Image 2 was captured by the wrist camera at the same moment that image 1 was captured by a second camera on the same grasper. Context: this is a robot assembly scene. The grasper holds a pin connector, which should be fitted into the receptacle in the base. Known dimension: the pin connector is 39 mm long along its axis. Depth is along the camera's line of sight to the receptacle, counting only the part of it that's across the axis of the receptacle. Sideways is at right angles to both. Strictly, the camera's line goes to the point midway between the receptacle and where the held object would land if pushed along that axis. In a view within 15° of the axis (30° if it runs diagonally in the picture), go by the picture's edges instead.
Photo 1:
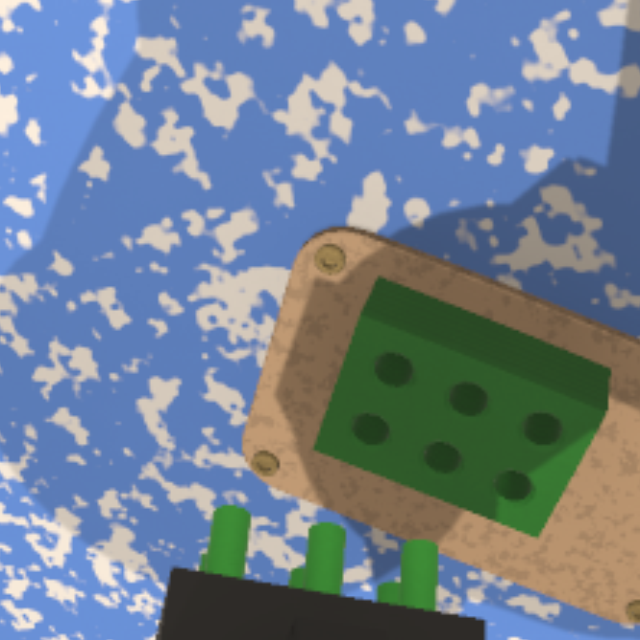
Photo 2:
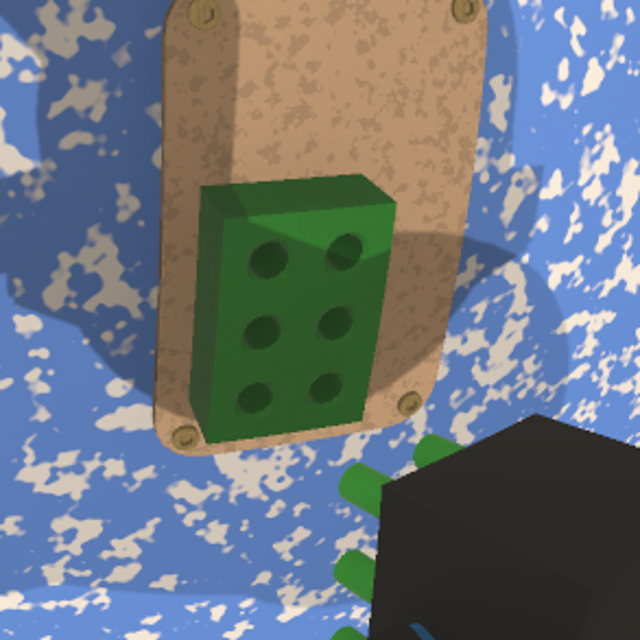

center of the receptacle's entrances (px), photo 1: (454, 431)
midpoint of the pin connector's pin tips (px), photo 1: (317, 554)
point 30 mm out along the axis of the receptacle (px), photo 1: (416, 559)
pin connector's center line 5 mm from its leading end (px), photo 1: (313, 588)
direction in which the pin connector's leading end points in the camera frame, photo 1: [0.10, -0.85, 0.52]
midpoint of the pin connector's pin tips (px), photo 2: (385, 549)
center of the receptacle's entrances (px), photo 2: (301, 330)
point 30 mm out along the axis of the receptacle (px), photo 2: (383, 451)
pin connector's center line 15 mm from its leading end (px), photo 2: (467, 598)
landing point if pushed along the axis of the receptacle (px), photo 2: (296, 397)
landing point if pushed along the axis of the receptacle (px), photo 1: (376, 405)
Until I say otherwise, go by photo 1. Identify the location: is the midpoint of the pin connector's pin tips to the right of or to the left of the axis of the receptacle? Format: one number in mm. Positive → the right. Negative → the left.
-12.5
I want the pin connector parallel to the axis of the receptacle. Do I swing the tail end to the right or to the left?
left
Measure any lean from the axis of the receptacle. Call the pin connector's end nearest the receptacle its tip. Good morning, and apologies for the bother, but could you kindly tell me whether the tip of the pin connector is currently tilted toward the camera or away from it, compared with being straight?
Toward
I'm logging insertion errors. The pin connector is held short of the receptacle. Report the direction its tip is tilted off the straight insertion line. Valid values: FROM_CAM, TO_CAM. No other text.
TO_CAM
